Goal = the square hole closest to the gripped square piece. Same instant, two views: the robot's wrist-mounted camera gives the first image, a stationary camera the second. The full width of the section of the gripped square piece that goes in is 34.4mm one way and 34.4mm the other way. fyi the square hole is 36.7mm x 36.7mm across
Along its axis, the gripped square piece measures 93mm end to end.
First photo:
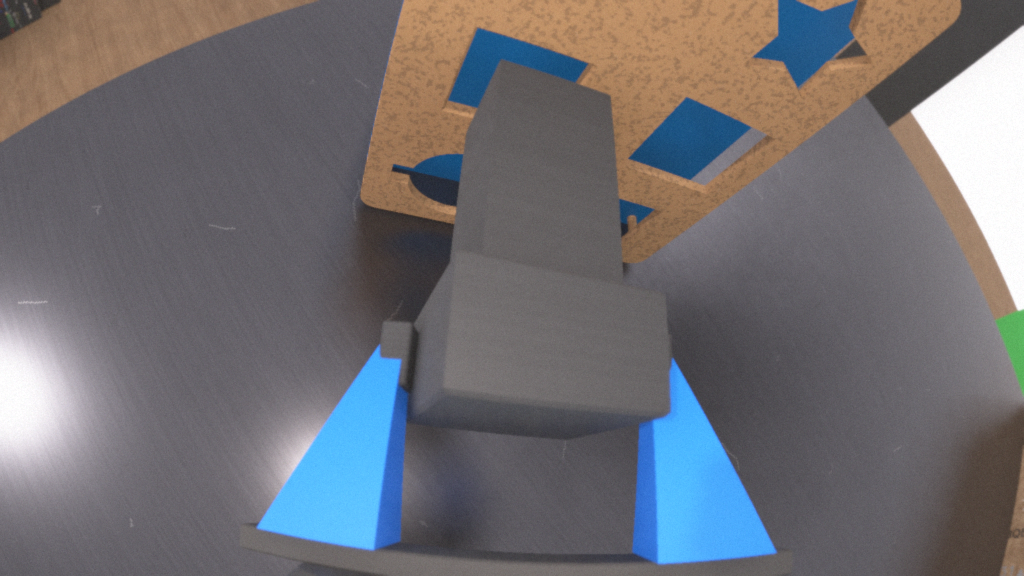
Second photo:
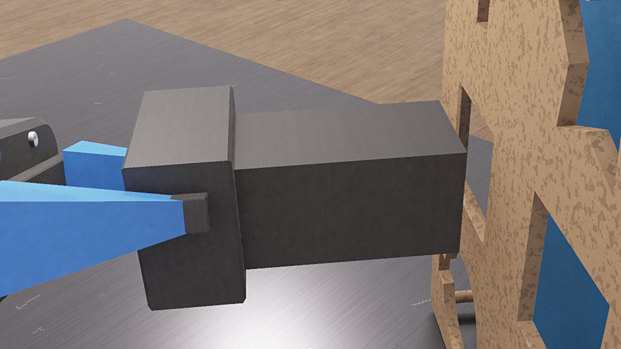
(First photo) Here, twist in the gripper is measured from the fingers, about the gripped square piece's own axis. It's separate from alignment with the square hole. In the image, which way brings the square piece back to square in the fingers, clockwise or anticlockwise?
anticlockwise
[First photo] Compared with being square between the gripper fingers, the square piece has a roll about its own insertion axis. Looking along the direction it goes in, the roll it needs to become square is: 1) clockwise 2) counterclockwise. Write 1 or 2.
2
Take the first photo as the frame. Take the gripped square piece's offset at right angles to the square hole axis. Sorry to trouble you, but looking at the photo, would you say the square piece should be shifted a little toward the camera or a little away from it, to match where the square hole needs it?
toward
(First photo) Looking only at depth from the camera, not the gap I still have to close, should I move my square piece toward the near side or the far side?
Toward the near side.
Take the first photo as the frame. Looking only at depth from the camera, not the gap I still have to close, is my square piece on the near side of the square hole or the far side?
It's on the far side.
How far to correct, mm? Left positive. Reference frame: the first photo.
6.6 mm
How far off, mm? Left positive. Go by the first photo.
-6.6 mm
